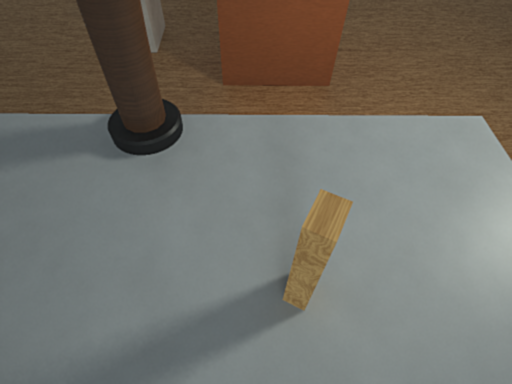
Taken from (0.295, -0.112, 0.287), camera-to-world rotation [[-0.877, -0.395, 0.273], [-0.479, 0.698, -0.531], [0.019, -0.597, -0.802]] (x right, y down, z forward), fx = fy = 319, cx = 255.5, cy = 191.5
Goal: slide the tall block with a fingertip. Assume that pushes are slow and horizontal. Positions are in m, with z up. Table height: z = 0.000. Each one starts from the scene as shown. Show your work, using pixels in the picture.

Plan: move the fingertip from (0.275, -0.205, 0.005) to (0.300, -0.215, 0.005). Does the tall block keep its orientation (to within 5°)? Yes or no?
Center of mass: (311, 260)
Path: (322, 322) to (300, 298)
Looking along the push, its line passes 0.007 m left of the center of mass.
Pushing on the left turns it clockwise.
Answer: No

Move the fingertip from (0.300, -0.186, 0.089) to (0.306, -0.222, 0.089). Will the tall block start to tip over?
Center of mass: (311, 260)
Path: (299, 295) to (312, 245)
The push is 0.089 m up, and the edge of the base is 0.016 m past the center of mass.
Tipping takes table friction over about 0.2, and most tables have more.
Answer: Yes.
